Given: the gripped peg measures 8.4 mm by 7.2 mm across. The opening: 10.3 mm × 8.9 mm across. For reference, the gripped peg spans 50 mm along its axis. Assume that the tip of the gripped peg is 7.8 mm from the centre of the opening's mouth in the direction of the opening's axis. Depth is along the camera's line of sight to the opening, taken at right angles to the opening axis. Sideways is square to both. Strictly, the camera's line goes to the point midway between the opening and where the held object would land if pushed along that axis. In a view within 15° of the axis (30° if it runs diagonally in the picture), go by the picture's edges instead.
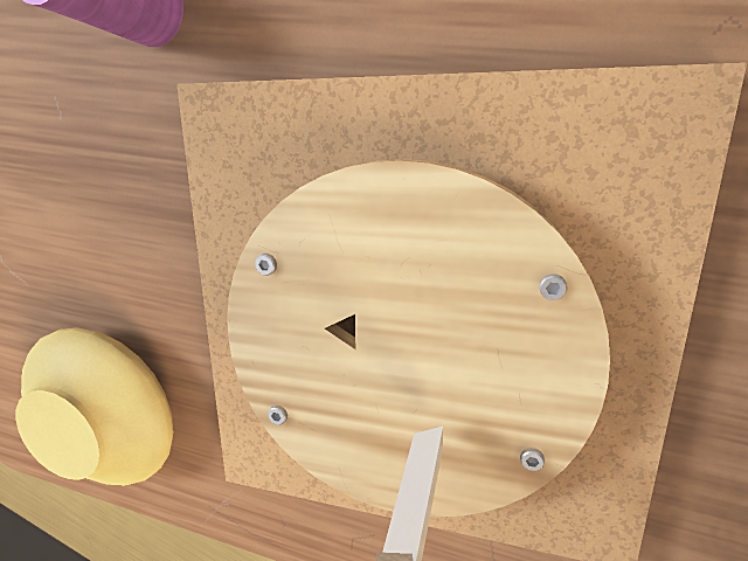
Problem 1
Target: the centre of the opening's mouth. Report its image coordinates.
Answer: (344,330)
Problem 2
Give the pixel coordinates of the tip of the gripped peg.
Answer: (433,436)
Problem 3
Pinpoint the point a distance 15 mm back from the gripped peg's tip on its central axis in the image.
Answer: (422,485)
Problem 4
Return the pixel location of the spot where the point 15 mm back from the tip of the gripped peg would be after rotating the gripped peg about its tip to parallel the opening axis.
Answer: (422,477)
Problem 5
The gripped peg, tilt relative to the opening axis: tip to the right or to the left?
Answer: Left
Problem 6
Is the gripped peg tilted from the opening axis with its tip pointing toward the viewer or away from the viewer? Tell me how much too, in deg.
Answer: 8.7° toward
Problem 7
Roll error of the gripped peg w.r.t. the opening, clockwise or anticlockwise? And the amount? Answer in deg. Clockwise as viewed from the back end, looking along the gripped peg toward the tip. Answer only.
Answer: 0.0°
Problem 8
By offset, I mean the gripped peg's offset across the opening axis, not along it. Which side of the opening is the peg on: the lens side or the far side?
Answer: the far side
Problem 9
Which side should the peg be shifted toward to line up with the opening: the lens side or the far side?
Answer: the lens side
